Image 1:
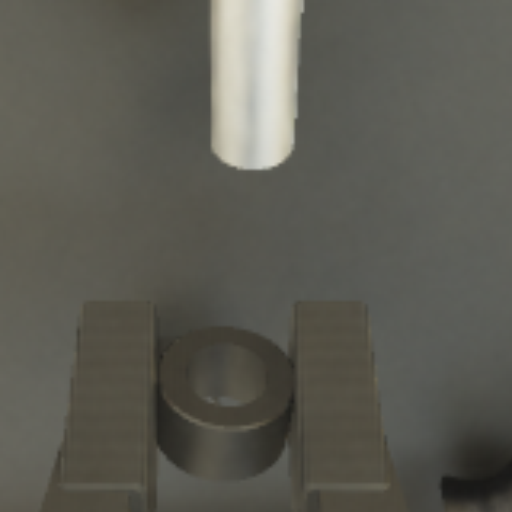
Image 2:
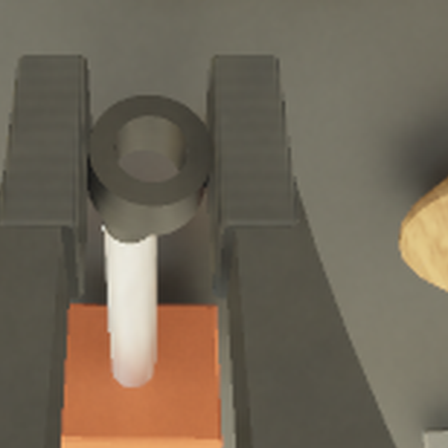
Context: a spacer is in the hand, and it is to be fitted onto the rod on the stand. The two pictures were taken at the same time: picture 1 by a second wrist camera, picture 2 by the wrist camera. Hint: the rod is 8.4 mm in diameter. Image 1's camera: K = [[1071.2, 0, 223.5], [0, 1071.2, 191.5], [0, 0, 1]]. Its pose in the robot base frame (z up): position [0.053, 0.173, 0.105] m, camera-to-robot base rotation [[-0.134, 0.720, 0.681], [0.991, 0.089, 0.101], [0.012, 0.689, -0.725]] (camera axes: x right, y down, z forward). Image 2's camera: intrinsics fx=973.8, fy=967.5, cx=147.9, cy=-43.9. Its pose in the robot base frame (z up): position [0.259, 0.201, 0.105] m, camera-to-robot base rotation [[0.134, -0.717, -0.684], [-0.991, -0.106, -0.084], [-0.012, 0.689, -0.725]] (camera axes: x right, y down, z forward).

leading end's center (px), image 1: (227, 374)
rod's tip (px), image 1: (252, 141)
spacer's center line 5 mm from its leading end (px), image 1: (223, 404)
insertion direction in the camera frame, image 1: [0.00, -0.73, -0.69]
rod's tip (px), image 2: (130, 219)
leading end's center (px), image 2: (145, 181)
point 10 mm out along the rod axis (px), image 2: (129, 184)
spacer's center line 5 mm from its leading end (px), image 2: (148, 163)
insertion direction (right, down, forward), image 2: [0.00, 0.73, 0.69]
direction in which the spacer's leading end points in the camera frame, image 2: [-0.08, 0.64, 0.76]
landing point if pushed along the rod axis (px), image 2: (145, 277)
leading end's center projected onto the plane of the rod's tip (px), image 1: (228, 209)

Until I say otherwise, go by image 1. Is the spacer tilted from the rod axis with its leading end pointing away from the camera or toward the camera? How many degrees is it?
away, 6°

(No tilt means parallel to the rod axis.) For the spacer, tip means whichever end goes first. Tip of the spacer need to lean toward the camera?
Yes

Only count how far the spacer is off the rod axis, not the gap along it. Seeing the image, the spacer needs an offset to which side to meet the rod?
The right

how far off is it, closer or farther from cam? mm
closer, 10 mm

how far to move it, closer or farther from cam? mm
farther, 10 mm

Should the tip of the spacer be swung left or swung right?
It should be swung left.

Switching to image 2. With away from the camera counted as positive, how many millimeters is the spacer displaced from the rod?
-10 mm
